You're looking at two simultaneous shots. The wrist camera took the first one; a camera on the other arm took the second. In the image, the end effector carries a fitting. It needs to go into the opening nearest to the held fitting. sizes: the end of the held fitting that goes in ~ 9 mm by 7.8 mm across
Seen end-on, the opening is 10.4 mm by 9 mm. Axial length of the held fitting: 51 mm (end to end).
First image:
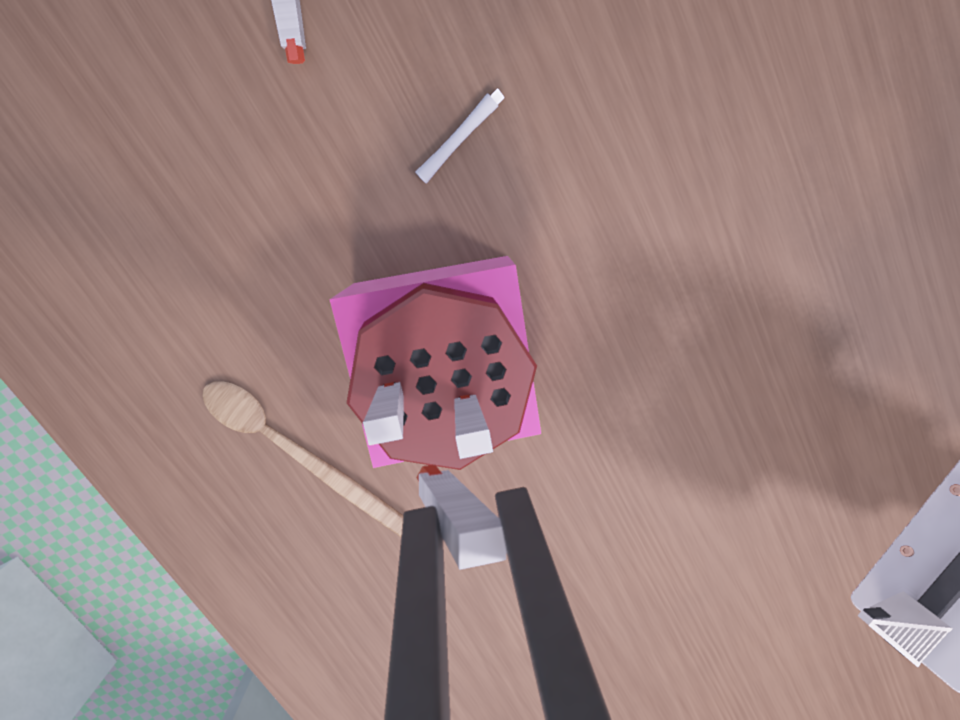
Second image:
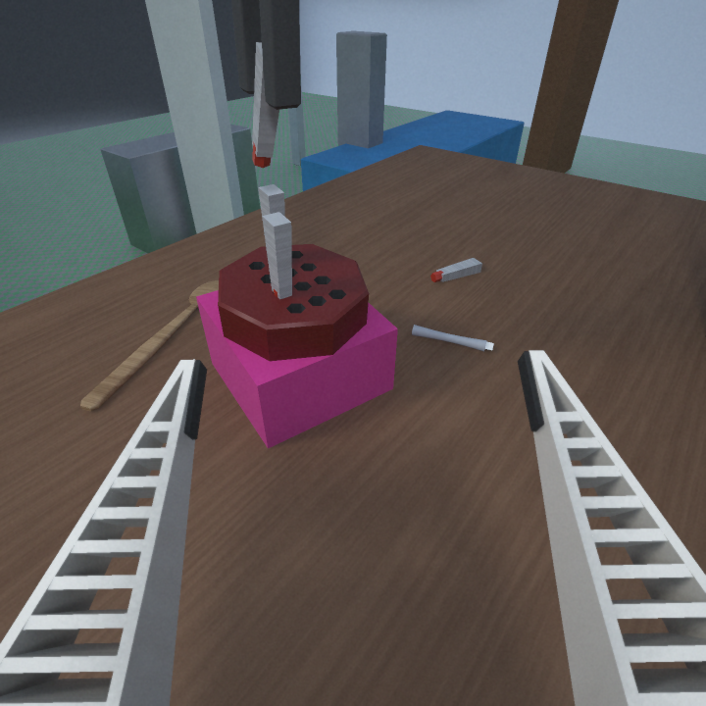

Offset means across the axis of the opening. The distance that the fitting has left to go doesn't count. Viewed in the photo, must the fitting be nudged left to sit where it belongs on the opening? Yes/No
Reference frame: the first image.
No
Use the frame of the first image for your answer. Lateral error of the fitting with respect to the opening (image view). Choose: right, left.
Left
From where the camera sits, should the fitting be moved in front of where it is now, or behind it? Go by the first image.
behind
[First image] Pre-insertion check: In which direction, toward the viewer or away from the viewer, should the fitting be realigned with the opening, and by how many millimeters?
Away from the viewer, 2 mm
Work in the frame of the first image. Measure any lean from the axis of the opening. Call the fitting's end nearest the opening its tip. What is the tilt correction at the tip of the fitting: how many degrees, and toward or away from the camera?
6° toward the camera
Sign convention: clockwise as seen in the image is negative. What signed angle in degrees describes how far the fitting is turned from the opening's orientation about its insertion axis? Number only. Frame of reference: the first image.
-12
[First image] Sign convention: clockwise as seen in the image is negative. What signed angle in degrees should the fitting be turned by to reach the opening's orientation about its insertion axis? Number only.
12
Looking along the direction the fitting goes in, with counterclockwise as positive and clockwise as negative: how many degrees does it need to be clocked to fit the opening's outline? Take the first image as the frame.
12°
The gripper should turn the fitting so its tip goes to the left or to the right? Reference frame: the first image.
So the tip goes to the right.
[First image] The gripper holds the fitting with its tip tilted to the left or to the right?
The tip is tilted to the left.
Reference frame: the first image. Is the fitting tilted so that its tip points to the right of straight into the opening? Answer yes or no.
no
